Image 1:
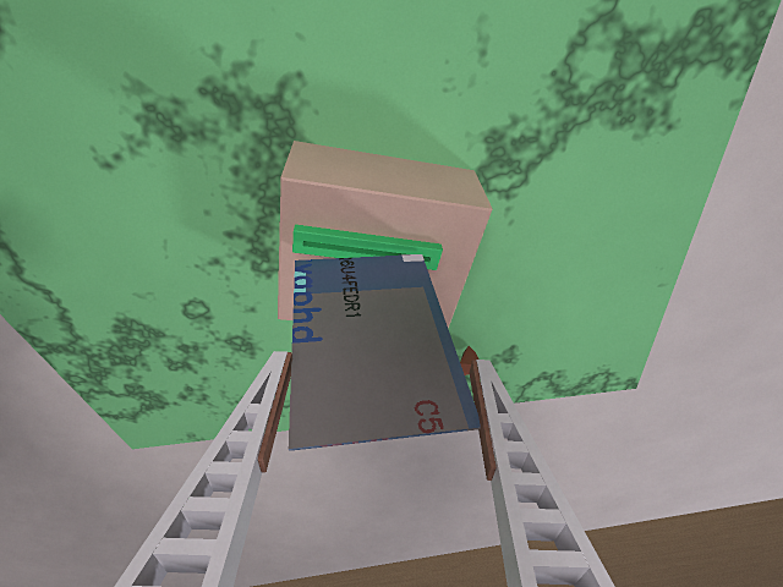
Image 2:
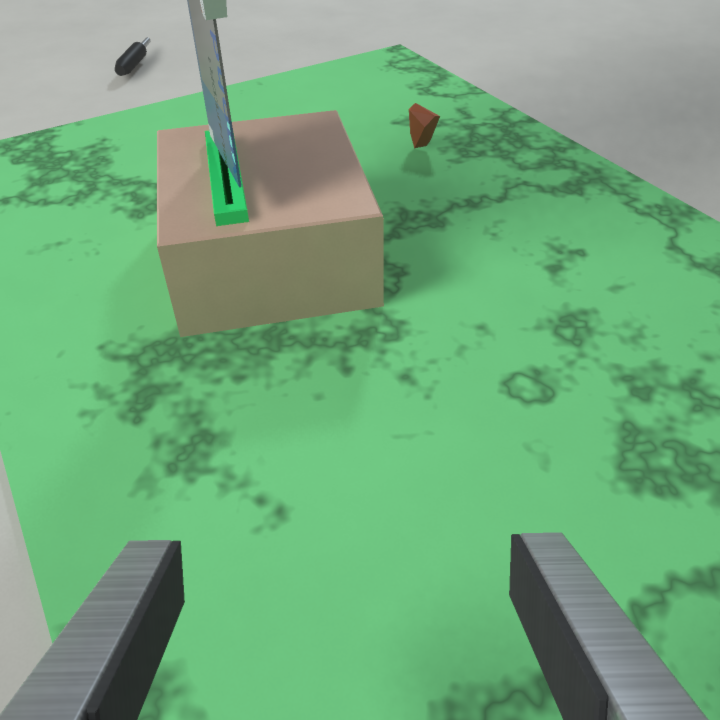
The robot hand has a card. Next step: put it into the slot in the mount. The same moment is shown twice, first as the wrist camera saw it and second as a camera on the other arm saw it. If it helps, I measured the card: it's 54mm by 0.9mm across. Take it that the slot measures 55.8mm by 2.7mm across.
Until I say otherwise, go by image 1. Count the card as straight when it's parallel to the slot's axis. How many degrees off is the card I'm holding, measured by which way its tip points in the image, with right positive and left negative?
-6°
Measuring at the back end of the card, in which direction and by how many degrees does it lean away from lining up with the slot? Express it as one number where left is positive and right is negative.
-6°
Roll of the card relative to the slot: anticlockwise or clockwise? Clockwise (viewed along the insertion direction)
anticlockwise
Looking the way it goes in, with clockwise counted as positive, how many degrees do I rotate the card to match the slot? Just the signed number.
+8
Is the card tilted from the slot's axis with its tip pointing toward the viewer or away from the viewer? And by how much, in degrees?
toward, 1°
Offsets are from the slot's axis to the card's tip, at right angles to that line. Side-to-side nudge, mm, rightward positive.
4 mm
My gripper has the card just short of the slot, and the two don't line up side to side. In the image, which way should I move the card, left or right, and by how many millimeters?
Right, 4 mm
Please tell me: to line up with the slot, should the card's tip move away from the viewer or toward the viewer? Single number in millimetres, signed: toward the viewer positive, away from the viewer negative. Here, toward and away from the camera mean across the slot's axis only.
0
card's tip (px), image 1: (359, 257)
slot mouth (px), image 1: (368, 251)
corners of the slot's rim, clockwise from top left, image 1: (303, 240), (431, 257), (429, 262), (302, 246)
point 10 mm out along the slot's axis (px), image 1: (368, 265)
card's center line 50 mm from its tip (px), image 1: (373, 343)
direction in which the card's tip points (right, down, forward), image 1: [-0.15, -0.64, 0.75]
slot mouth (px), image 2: (224, 166)
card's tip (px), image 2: (224, 159)
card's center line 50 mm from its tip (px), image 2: (200, 9)
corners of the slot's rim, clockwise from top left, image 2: (215, 133), (222, 132), (233, 203), (225, 204)
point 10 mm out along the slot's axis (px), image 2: (219, 140)
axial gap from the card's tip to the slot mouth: 4 mm
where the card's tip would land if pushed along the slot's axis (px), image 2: (226, 170)
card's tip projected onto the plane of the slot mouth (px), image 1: (359, 252)
